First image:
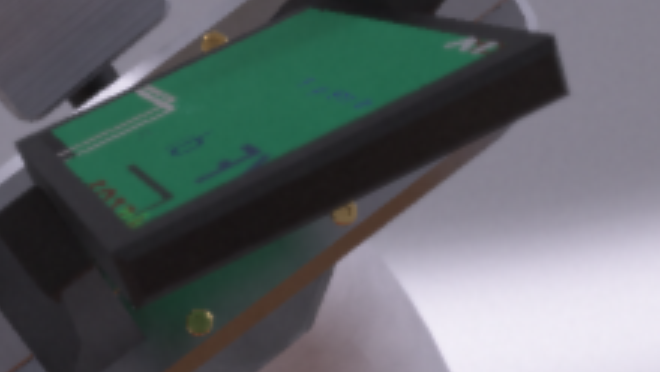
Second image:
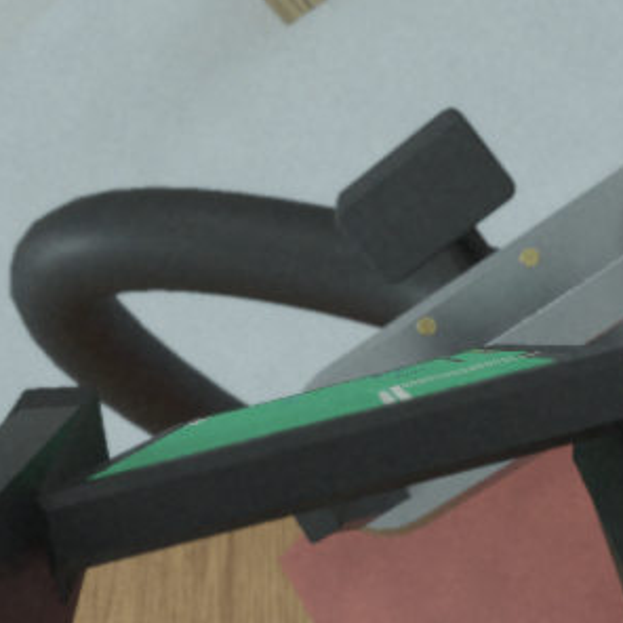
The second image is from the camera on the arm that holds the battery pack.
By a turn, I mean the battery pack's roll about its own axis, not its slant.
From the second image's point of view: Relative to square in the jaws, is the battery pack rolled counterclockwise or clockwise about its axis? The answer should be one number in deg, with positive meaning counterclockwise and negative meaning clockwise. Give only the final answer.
11
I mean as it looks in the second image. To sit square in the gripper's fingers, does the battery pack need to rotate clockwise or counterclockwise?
Clockwise
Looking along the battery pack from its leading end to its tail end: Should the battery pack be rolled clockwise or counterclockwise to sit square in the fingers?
Counterclockwise
